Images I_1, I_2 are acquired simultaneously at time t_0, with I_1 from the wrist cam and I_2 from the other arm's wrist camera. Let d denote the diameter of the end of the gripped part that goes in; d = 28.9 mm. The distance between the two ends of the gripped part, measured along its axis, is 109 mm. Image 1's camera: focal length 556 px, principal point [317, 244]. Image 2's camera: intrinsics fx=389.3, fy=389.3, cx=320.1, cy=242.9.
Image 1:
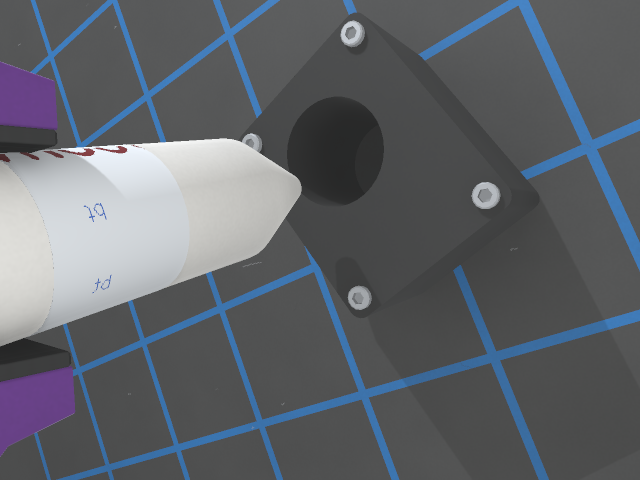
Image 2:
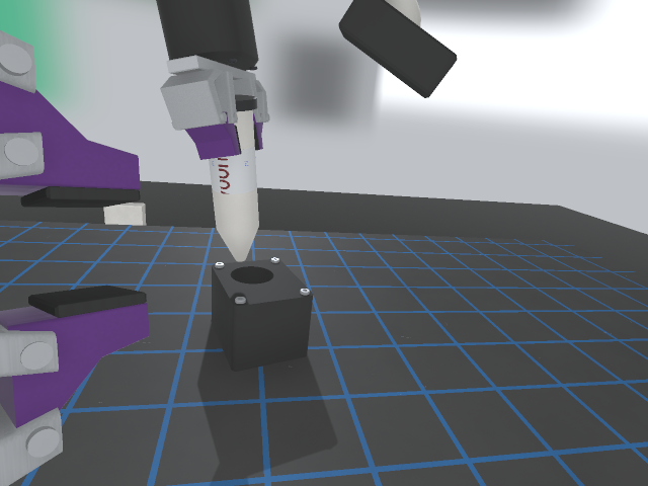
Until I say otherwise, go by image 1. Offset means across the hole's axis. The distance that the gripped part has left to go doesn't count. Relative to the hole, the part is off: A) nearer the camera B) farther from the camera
B
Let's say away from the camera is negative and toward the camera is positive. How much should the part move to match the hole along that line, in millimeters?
+3.6 mm
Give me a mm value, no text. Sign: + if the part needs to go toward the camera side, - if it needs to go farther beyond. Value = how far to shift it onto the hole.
3.6
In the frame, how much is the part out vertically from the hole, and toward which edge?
11.4 mm, toward the bottom edge
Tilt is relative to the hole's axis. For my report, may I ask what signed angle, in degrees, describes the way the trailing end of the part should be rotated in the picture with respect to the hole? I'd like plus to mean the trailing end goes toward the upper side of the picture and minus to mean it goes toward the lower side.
+9°
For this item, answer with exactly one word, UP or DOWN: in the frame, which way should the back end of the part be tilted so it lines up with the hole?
UP
